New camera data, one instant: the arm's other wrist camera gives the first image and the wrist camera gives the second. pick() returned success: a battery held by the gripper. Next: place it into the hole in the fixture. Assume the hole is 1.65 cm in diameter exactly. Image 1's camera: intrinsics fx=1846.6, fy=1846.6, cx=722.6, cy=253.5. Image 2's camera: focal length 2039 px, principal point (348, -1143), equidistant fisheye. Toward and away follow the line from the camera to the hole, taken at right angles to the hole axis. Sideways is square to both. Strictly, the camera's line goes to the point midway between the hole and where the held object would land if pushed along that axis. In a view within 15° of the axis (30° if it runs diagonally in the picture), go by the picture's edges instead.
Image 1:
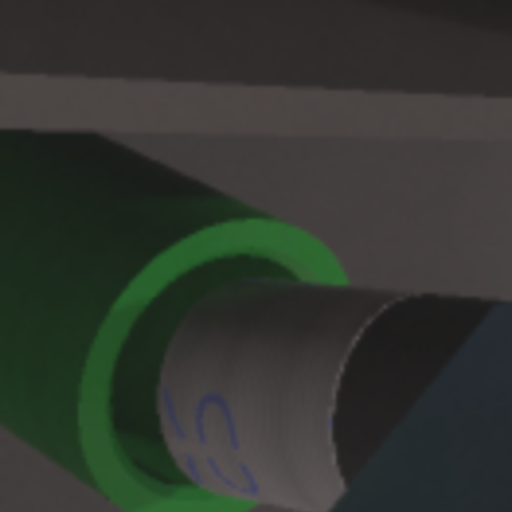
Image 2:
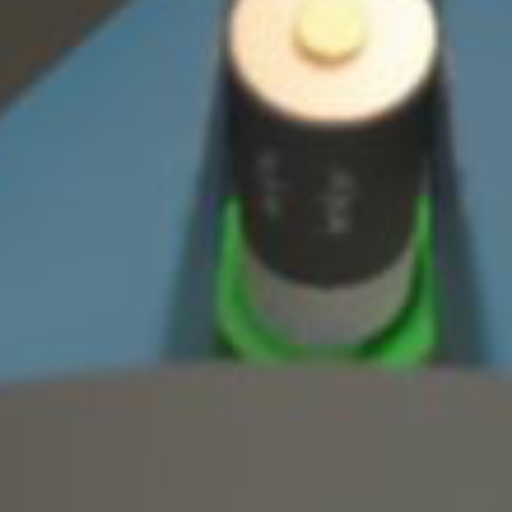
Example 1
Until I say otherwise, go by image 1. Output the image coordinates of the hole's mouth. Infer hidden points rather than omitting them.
(227, 375)

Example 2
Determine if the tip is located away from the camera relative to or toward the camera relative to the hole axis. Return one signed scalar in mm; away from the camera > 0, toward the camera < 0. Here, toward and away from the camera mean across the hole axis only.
-1.1

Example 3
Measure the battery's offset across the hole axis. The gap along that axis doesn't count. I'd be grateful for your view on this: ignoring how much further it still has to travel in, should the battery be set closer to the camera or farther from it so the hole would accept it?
farther

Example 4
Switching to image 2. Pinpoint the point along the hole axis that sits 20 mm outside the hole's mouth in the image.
(372, 242)

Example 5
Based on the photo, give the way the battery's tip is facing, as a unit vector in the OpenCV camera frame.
[-0.02, 0.86, 0.51]

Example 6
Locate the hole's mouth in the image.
(332, 273)

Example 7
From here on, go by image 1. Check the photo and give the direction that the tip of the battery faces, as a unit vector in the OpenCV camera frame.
[-0.81, -0.05, 0.58]

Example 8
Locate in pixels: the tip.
(245, 386)

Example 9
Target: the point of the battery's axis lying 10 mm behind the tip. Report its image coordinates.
(352, 401)

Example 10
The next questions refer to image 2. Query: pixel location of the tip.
(326, 273)

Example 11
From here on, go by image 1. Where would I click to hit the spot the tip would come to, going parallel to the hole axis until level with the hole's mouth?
(215, 369)

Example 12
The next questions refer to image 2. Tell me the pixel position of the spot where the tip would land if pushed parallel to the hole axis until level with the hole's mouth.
(320, 277)

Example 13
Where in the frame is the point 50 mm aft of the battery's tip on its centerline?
(332, 32)

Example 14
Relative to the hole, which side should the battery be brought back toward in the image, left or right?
Right

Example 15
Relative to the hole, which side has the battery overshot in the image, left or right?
Left

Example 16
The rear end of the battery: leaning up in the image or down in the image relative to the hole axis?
up

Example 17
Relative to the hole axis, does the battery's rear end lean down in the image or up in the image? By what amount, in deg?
up, 12 degrees
